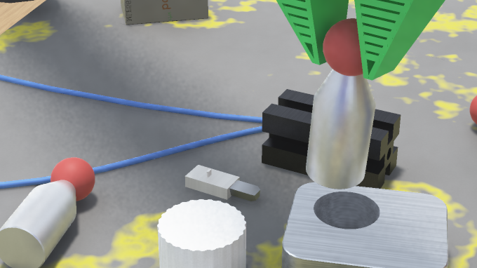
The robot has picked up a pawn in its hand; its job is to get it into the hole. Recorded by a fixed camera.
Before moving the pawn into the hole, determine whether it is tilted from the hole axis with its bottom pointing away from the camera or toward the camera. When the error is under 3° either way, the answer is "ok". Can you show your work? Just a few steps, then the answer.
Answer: If it were straight, the pawn would be seen about 58° from end-on
It's seen about 53° from end-on
Its top leans 58 - 53 = 5° toward the camera, so its bottom points away from the camera
Answer: Away
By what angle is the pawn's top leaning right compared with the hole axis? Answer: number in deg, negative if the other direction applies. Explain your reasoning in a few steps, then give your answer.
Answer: Bottom at (335, 171)
50 mm back along its center line: (349, 63)
If it were straight, that would be at (341, 57)
The difference has a component of 8.8 px right
At about 2.7 px/mm, that's 8.8 / 2.7 = 3.3 mm
Its top leans asin(3.3 / 50) = 4° that way, so its bottom points left
Answer: +4
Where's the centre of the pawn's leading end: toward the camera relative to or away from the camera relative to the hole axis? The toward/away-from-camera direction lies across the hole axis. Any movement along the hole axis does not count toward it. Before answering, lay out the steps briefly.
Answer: Bottom at (335, 171), hole at (346, 209)
Gap along the axis ≈ 30.6 mm
Pushed straight in, it lands at (331, 234)
Its miss has a component of 25.9 px toward the camera
Scale that way ≈ 1.36 px/mm
Offset = 25.9 / 1.36 = 19.0 mm
Answer: Toward
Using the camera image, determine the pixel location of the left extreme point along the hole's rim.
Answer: (313, 207)
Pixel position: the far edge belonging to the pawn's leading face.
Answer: (336, 155)
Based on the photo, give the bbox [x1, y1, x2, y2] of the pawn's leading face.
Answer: [306, 154, 363, 189]
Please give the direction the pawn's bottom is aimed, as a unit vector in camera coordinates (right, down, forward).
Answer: [-0.05, 0.85, 0.52]
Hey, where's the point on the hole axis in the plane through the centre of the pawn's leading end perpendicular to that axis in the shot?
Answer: (350, 148)
